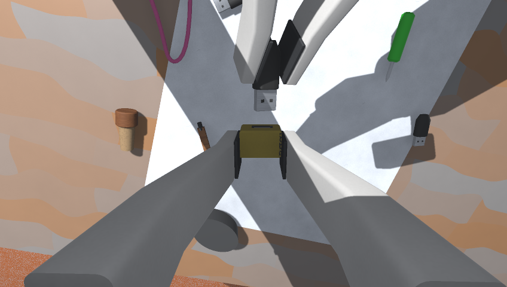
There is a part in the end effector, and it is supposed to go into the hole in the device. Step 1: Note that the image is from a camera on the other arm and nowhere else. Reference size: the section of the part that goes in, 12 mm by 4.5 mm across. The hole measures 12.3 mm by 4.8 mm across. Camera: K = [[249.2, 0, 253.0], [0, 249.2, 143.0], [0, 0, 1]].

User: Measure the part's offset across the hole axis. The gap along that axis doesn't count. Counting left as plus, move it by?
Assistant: 1.5 mm
